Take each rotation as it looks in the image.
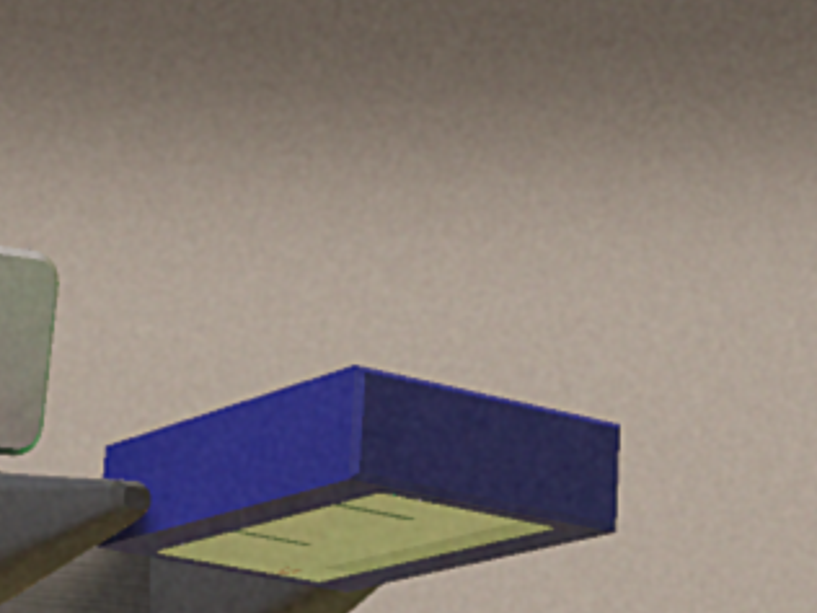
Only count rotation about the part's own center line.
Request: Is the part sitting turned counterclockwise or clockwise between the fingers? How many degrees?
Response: clockwise, 4.8°
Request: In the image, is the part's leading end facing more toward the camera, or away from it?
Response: toward
